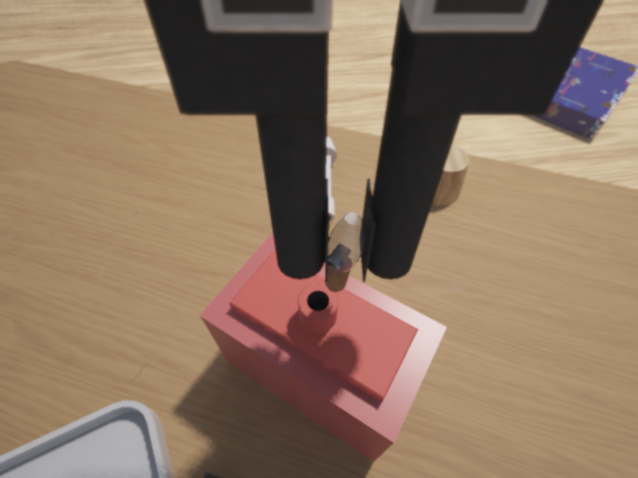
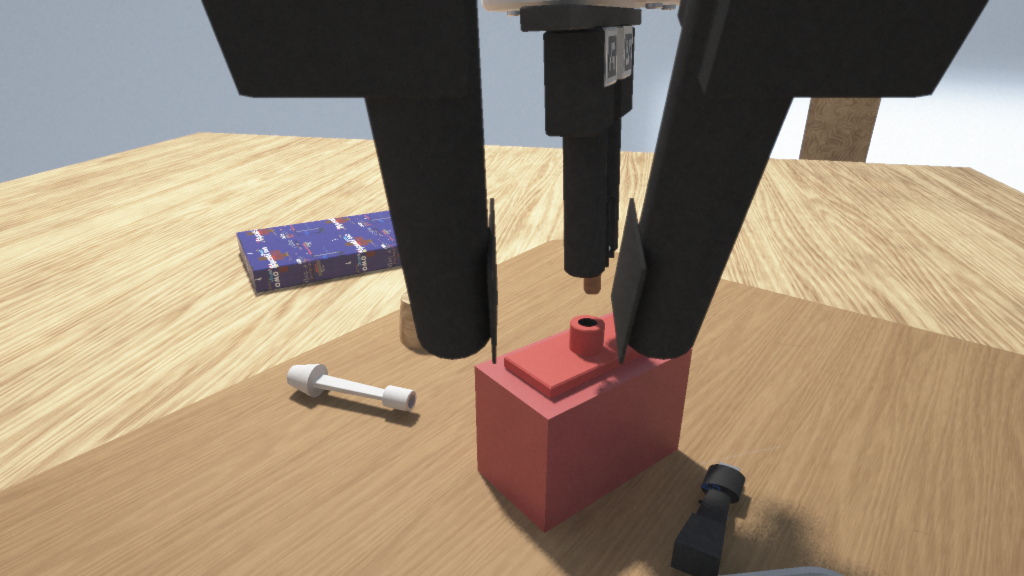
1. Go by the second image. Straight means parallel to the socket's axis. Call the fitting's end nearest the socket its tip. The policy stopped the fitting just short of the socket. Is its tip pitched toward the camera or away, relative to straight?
Its tip is pitched toward the camera.
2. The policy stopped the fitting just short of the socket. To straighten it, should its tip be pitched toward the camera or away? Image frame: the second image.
Its tip should be pitched away from the camera.
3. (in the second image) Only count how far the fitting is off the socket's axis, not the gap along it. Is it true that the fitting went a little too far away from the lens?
Yes
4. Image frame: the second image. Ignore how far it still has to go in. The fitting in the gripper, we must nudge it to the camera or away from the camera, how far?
To the camera, 5 mm.
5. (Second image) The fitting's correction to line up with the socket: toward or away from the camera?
Toward
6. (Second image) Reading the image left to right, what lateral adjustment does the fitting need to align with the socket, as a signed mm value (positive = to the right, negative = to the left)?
-1 mm
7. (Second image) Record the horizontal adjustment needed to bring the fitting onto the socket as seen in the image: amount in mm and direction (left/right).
1 mm left
